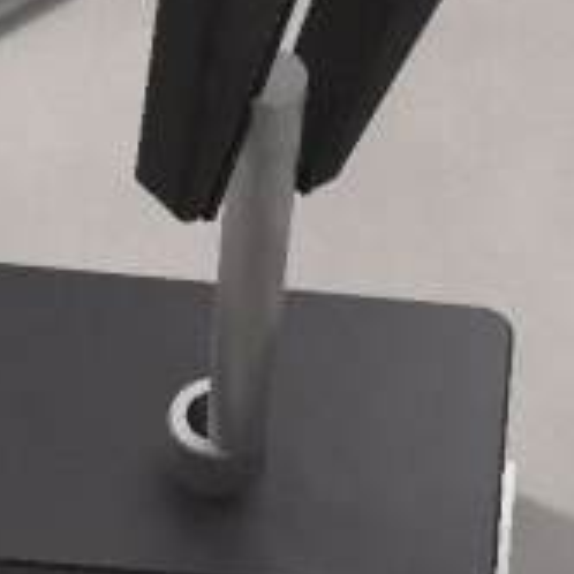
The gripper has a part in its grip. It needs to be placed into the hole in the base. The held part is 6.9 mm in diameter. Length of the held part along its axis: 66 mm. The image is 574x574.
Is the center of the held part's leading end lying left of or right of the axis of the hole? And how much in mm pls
2 mm right
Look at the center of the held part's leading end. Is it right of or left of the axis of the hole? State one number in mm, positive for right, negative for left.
2
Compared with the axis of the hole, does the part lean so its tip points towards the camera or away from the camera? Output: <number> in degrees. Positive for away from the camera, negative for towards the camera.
5.3
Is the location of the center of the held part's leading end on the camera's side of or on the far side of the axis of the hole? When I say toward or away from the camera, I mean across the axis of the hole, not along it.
camera's side
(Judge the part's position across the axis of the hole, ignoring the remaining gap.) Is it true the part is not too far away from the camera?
Yes
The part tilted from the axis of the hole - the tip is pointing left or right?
left
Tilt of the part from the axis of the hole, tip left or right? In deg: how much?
3.2 degrees left
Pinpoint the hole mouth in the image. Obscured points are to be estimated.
(217, 415)
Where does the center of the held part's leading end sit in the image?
(237, 428)
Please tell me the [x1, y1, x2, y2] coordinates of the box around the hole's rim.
[185, 389, 249, 440]
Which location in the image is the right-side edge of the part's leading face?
(268, 428)
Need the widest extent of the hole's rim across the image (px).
64
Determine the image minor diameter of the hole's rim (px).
51
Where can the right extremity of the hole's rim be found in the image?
(249, 414)
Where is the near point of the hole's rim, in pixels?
(218, 440)
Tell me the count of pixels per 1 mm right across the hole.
8.9
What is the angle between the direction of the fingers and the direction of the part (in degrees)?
24.8
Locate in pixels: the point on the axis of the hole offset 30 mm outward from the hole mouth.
(212, 249)
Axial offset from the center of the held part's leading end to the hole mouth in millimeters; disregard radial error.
1 mm
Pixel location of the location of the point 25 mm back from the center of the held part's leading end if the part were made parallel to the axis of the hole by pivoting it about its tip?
(234, 292)
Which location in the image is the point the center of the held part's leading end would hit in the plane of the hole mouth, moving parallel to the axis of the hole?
(237, 431)
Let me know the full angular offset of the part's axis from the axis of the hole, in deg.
6.2
